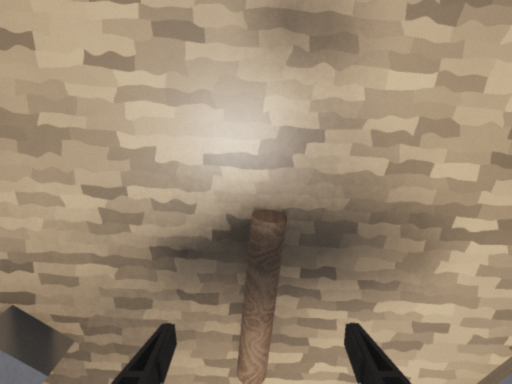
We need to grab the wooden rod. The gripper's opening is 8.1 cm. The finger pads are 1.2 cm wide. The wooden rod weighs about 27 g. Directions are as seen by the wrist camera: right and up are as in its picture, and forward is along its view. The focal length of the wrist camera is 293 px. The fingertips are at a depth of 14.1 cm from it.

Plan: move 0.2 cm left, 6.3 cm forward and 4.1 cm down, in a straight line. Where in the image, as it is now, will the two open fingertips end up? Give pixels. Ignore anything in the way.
(198, 349) and (314, 349)

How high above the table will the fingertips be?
1.5 cm

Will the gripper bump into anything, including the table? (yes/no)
no

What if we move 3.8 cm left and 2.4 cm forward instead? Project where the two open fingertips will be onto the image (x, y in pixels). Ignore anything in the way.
(120, 313) and (263, 313)

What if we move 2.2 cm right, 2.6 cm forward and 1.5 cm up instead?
(226, 285) and (368, 285)

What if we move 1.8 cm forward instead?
(184, 317) and (333, 317)

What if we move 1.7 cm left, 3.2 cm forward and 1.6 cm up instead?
(161, 279) and (298, 279)

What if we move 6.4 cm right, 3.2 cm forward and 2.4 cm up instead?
(299, 267) and (437, 266)

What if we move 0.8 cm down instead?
(176, 351) and (344, 350)

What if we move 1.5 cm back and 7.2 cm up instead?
(166, 183) and (355, 181)

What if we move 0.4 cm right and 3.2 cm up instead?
(183, 267) and (352, 266)
